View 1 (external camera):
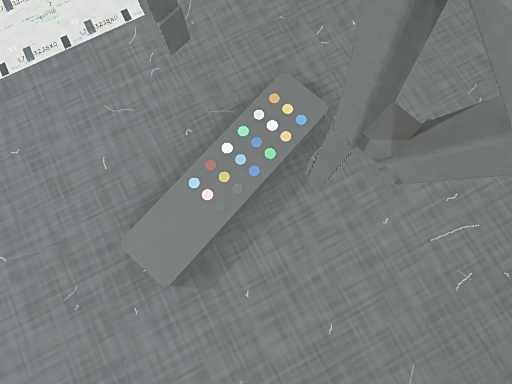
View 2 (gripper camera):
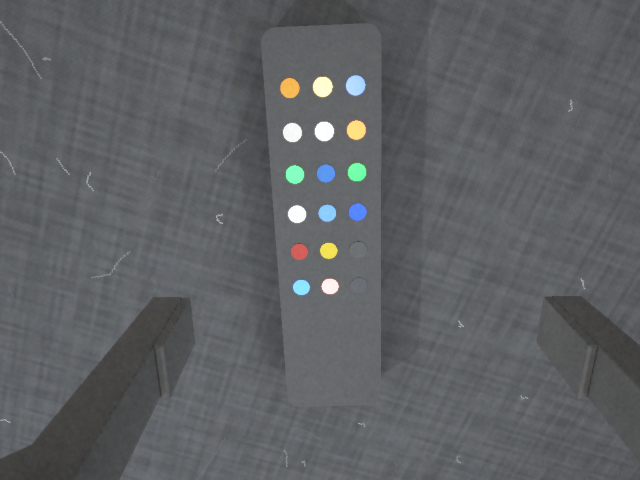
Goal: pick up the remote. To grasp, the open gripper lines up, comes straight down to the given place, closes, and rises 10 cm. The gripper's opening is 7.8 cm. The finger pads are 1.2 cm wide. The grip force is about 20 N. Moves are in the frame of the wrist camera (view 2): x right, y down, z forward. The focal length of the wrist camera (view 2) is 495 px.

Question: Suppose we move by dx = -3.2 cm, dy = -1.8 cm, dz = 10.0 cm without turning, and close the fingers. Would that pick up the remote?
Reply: No

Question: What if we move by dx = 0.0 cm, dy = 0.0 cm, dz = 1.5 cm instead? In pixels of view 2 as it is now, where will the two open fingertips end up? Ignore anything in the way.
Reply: (208, 311) and (513, 310)

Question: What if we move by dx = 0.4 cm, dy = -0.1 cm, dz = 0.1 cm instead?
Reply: (211, 316) and (553, 316)

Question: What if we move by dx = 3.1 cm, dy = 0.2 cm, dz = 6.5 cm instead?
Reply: (325, 296) and (544, 295)

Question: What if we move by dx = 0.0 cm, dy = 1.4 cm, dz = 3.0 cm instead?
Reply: (219, 352) and (492, 352)
